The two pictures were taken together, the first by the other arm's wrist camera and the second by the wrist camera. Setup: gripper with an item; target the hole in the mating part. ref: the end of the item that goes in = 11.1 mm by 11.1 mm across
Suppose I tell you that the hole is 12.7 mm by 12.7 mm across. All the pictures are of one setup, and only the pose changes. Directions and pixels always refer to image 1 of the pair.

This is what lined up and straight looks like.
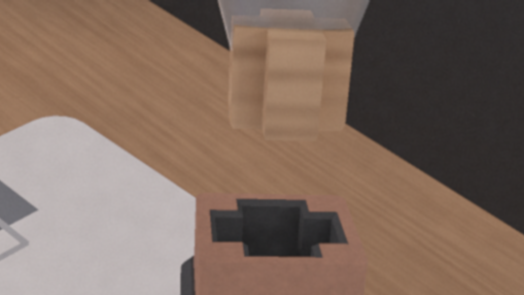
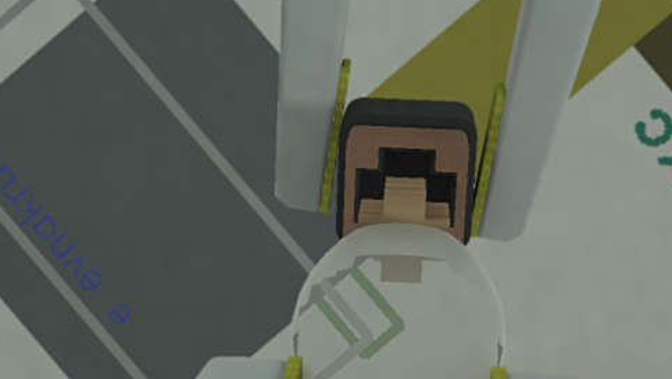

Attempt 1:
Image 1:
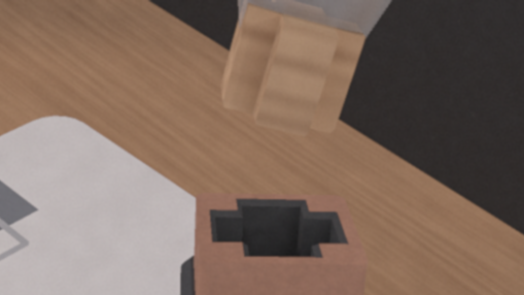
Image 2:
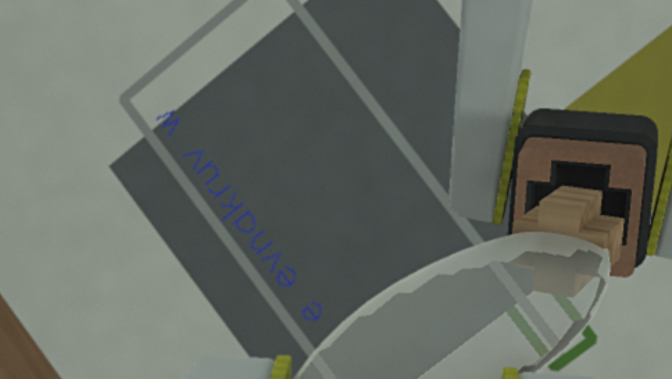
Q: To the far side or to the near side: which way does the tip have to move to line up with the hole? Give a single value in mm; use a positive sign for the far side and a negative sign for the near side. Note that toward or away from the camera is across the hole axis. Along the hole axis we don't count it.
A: 1

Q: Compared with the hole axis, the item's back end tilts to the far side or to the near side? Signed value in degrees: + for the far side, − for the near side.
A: 2

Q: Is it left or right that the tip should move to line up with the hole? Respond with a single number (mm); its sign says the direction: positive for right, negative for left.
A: 1

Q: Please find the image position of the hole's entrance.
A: (276, 226)

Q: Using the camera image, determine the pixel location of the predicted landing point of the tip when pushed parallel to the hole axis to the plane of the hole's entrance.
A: (267, 230)

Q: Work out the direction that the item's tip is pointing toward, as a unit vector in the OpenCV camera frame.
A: [-0.26, 0.86, 0.43]

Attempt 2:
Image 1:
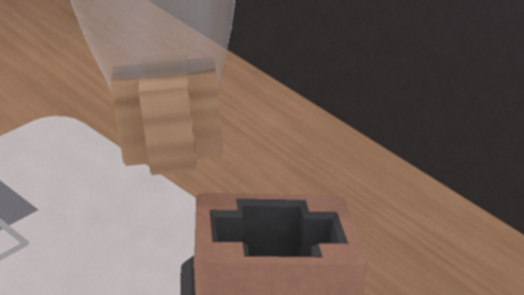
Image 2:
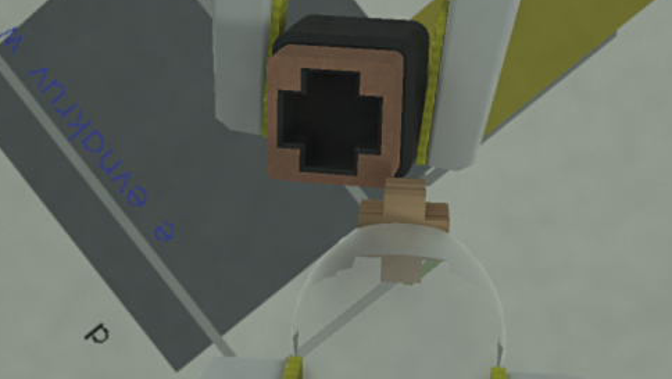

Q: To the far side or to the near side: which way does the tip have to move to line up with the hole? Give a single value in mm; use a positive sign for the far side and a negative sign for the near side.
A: -10

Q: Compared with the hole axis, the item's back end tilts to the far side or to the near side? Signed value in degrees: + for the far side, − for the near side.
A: -4

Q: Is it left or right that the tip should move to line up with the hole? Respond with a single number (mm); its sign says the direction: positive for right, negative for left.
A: 11

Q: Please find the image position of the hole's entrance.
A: (276, 226)

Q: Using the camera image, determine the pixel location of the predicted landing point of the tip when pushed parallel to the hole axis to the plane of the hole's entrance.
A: (173, 182)

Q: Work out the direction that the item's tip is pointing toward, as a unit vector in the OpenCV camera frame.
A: [0.08, 0.85, 0.53]
